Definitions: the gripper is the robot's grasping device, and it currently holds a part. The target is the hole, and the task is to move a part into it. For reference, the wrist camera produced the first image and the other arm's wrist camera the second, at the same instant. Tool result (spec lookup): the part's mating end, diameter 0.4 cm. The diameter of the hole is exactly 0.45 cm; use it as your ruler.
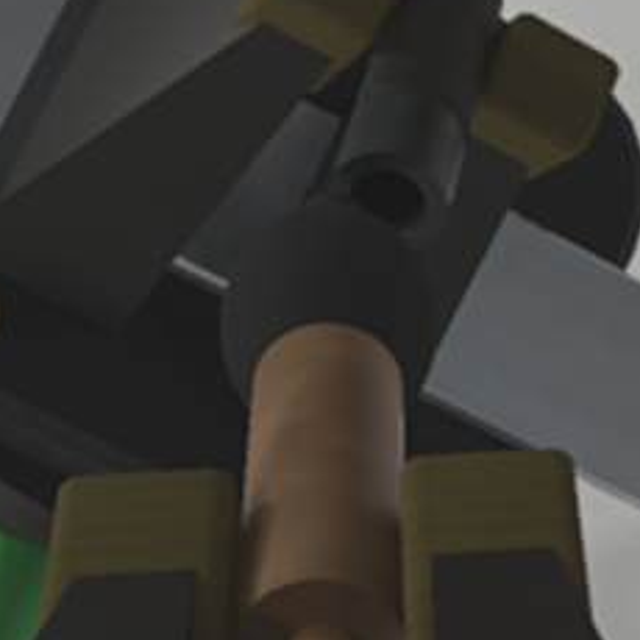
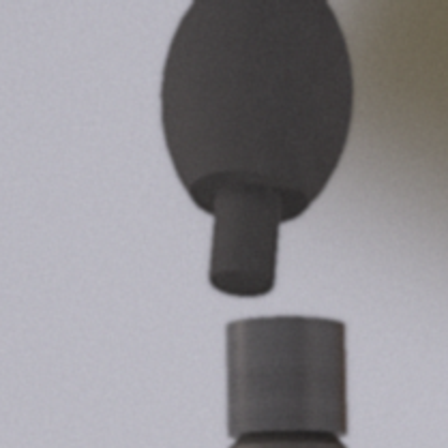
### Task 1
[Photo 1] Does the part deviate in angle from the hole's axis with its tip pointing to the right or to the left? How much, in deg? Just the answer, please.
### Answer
7 degrees left
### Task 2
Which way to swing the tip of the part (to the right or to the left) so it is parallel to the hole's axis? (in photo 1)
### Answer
Right
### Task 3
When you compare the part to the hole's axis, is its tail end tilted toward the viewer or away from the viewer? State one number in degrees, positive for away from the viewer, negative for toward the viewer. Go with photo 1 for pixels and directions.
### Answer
-13
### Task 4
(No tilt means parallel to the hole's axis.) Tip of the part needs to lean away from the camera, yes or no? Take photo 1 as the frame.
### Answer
No
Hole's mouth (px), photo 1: (387, 202)
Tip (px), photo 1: (333, 220)
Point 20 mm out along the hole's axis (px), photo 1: (320, 426)
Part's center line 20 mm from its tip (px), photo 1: (328, 394)
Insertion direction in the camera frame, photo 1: [0.12, -0.64, 0.75]
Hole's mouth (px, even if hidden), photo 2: (285, 325)
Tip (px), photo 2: (241, 284)
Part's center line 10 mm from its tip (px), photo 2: (254, 132)
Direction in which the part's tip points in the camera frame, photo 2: [-0.04, 0.95, -0.30]
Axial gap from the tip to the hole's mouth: 2.2 mm
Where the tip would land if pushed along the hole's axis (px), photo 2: (242, 322)
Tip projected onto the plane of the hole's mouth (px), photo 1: (340, 197)
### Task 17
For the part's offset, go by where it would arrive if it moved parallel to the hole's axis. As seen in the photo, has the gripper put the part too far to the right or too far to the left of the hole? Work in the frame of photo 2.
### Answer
It has put it too far to the left.
